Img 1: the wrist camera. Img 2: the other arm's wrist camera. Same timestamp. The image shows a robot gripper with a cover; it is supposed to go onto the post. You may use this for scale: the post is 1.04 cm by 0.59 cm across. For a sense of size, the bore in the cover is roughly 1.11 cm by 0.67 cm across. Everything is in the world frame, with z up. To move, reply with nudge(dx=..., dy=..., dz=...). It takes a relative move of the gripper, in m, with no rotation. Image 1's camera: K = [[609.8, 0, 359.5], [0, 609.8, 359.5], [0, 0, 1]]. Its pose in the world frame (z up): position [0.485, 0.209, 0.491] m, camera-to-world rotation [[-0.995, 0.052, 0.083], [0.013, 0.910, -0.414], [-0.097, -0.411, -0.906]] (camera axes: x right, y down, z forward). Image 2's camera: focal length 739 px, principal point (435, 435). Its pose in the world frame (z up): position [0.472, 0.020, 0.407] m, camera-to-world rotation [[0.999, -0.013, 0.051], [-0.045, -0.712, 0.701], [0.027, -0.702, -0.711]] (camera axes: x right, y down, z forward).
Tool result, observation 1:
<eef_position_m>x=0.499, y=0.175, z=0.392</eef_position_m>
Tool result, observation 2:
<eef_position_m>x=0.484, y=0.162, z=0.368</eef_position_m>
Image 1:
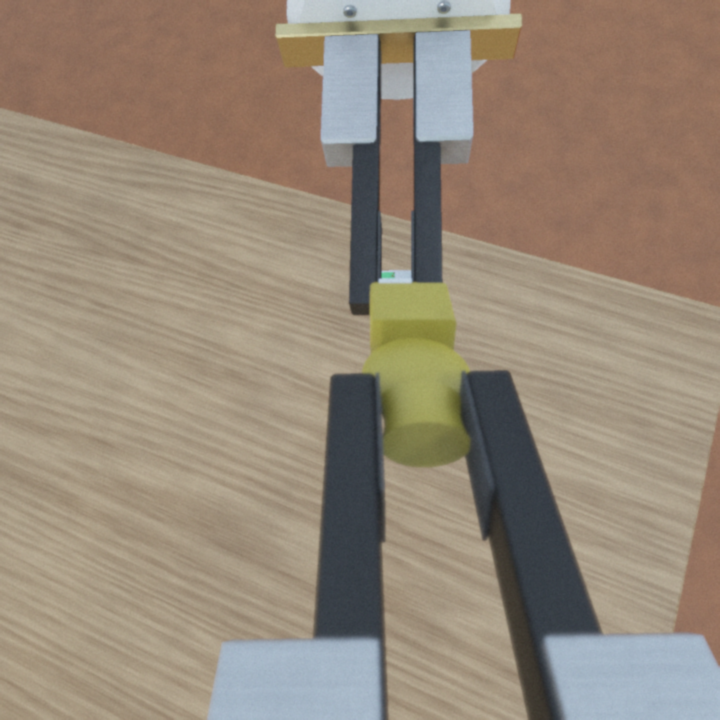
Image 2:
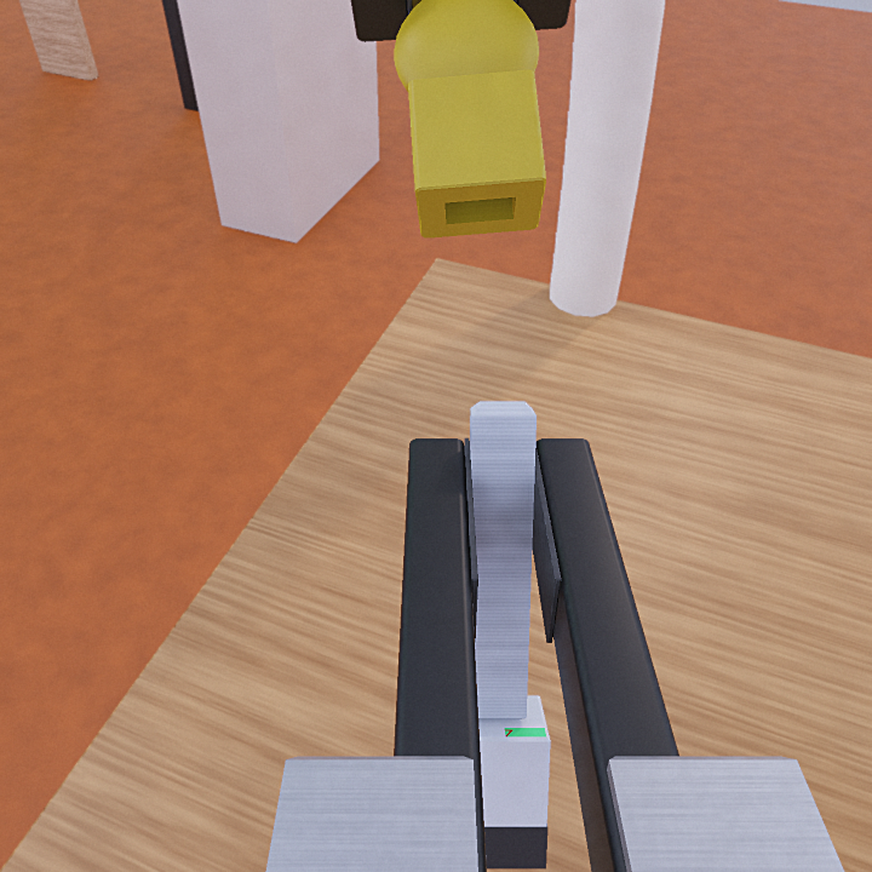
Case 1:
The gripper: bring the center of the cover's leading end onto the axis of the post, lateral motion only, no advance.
nudge(dx=0.004, dy=-0.005, dz=0.003)

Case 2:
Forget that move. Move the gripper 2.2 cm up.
nudge(dx=0.000, dy=0.000, dz=0.022)
